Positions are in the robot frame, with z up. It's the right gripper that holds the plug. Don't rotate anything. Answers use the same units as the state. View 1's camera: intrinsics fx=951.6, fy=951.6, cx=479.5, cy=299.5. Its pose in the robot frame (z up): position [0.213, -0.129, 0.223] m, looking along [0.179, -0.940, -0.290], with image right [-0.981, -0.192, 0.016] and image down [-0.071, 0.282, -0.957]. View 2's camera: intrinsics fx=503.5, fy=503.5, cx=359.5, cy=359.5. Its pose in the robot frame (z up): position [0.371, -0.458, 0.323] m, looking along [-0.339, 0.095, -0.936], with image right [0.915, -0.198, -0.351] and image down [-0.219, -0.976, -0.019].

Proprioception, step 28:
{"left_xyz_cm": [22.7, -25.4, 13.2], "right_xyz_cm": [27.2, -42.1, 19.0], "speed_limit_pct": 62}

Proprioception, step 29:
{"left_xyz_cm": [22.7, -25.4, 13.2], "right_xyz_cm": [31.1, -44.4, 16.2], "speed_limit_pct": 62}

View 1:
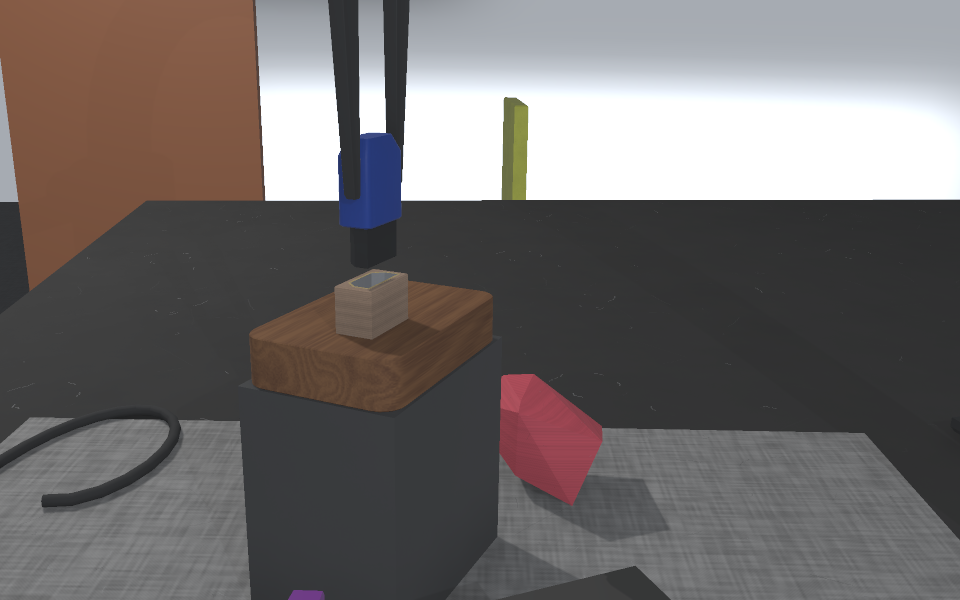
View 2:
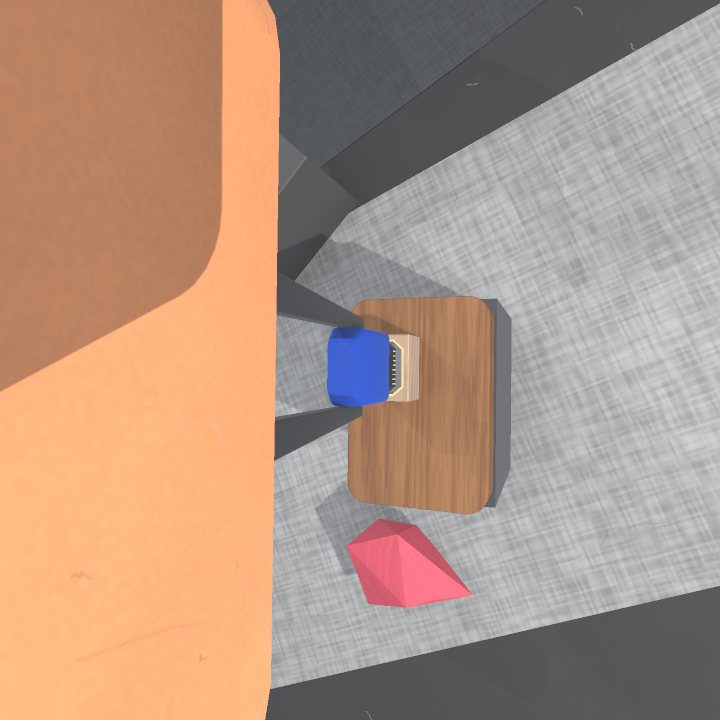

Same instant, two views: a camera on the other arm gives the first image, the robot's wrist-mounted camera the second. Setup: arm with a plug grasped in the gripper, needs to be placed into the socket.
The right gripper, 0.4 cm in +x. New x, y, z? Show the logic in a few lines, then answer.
Now at [31.1, -44.4, 16.2]
Move by [0.4, 0.0, 0.0]
x: 31.1 + 0.4 = 31.5
y: -44.4 + 0.0 = -44.4
z: 16.2 + 0.0 = 16.2
Answer: [31.5, -44.4, 16.2]
